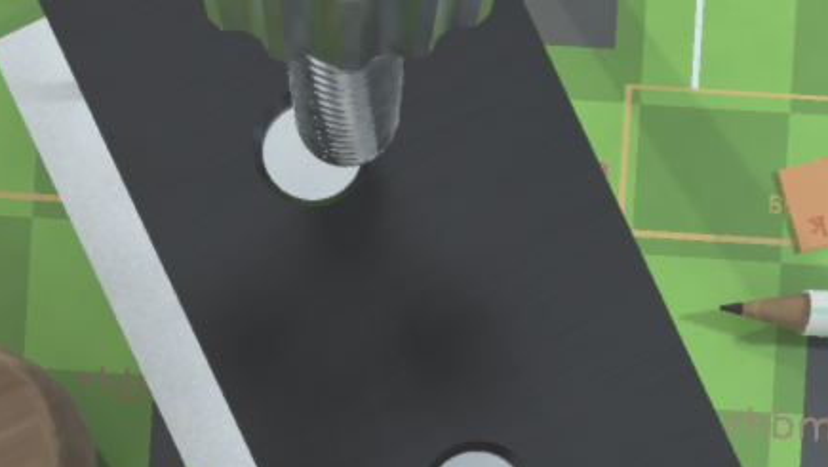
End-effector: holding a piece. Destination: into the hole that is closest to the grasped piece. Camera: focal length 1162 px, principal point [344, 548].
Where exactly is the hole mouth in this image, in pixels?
[312, 146]
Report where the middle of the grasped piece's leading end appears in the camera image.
[346, 116]
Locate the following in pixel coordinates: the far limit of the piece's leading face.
[344, 68]
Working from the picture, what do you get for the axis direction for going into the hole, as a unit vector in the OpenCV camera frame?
[0.00, 0.00, 1.00]
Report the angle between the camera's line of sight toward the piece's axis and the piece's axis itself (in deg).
19
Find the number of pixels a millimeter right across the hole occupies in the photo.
4.8
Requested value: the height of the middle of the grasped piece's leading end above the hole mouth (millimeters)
22.2
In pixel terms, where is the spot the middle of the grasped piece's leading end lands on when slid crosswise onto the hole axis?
[309, 105]
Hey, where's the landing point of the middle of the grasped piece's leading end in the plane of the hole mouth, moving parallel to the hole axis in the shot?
[346, 156]
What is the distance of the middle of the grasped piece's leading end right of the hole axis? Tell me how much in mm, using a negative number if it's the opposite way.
6.9
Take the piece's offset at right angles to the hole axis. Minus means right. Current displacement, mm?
-6.9 mm
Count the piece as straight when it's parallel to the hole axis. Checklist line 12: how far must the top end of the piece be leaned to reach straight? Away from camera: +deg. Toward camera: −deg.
2°
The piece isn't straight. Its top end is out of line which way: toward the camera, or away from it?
toward
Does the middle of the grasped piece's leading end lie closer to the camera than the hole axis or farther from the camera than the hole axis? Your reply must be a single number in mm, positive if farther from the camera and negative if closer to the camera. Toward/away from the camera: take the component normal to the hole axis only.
-2.4
